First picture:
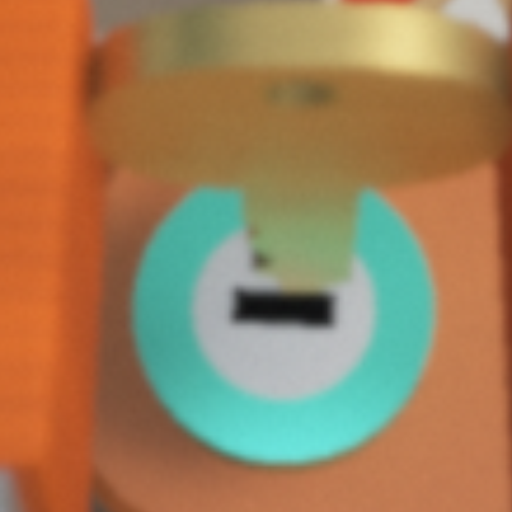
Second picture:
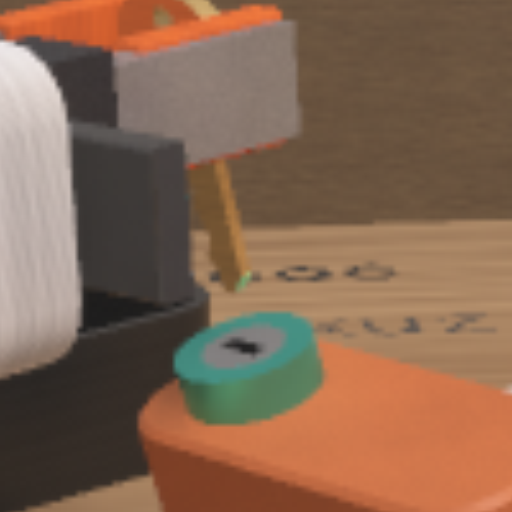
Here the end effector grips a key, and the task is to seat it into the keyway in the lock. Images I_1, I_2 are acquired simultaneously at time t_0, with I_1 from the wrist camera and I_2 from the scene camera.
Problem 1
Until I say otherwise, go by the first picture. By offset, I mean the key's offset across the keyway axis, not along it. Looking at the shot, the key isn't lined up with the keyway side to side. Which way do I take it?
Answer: Left
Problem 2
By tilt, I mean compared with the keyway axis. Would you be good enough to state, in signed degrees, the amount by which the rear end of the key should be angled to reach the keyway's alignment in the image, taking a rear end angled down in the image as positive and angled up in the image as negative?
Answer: +2.7°
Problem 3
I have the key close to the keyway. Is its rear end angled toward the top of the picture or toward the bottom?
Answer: Top
